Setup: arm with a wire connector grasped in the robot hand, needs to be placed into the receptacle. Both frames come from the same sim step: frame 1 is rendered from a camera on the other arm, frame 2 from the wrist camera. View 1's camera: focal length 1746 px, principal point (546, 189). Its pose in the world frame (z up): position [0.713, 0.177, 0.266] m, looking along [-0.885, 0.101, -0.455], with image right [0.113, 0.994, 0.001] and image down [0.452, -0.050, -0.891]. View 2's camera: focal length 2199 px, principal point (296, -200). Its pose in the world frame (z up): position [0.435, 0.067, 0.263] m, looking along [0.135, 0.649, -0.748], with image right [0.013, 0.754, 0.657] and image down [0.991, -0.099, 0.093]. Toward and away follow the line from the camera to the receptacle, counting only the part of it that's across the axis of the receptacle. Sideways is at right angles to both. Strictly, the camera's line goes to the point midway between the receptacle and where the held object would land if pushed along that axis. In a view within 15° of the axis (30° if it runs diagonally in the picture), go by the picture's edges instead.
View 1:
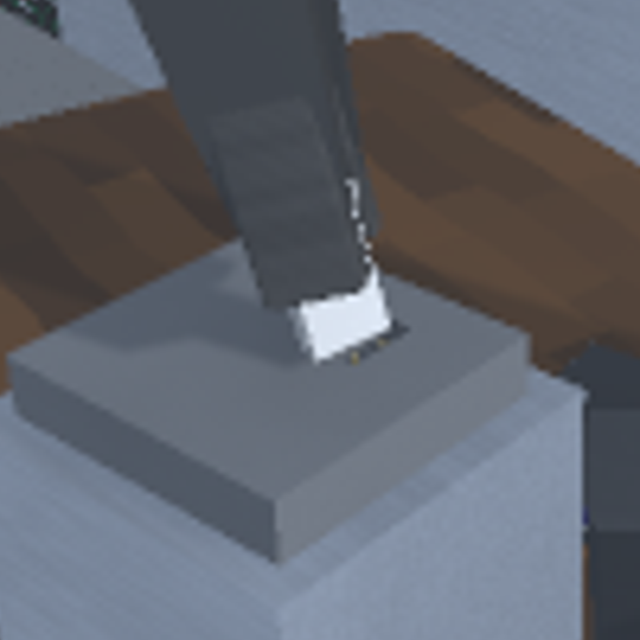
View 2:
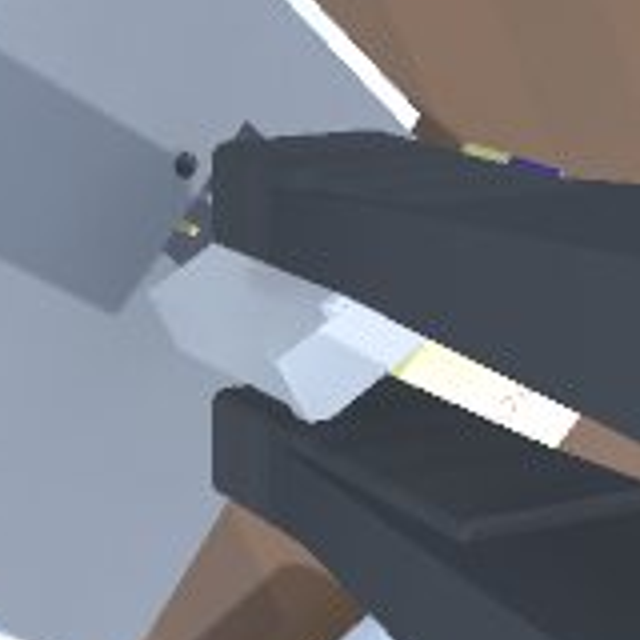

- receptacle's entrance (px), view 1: (368, 340)
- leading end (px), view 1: (347, 340)
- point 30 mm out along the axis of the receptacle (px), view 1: (358, 157)
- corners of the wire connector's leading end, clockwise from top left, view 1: (302, 351), (375, 318), (391, 328), (317, 362)
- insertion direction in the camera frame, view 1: [0.00, 0.89, 0.45]
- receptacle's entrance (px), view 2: (225, 203)
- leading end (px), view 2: (220, 275)
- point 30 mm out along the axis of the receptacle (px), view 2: (493, 301)
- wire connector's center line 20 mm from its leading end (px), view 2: (344, 328)
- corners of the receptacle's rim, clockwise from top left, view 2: (246, 119), (287, 159), (205, 289), (161, 250)
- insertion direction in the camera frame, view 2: [-0.66, -0.09, 0.75]
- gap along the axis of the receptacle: 3.0 mm
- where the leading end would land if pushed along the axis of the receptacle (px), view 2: (197, 265)
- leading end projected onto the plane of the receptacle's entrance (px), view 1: (348, 357)
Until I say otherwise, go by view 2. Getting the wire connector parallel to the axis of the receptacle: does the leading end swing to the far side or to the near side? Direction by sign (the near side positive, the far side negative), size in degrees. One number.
+14
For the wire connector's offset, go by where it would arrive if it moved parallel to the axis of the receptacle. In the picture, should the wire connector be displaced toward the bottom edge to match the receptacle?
No
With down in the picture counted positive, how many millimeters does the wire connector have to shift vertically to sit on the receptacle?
-5.4 mm
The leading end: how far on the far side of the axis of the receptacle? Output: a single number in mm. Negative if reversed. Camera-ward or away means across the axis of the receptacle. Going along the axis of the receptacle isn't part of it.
-0.5
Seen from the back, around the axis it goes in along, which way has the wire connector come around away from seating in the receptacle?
Clockwise
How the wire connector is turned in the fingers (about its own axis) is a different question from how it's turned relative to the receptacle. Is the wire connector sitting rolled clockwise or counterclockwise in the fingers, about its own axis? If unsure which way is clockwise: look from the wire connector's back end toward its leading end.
counterclockwise
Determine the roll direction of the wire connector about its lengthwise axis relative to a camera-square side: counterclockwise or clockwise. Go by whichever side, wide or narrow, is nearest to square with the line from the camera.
clockwise
